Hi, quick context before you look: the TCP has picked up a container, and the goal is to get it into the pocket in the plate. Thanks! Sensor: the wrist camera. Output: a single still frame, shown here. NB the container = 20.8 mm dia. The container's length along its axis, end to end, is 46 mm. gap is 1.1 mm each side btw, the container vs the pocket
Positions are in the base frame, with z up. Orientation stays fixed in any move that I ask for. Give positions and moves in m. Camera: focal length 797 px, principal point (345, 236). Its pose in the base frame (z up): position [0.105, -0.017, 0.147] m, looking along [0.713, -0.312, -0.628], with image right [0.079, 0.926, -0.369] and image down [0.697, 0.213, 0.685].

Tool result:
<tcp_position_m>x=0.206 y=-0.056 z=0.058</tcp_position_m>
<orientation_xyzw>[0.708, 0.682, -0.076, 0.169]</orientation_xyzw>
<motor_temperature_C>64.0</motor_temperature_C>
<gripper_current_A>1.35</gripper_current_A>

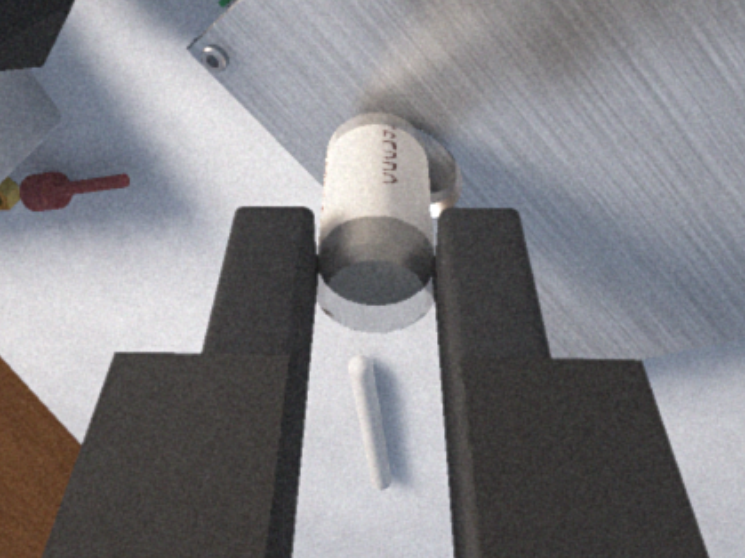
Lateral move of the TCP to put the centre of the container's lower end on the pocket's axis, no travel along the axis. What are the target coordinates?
x=0.214 y=-0.051 z=0.058
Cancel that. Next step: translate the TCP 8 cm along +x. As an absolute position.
x=0.286 y=-0.056 z=0.058
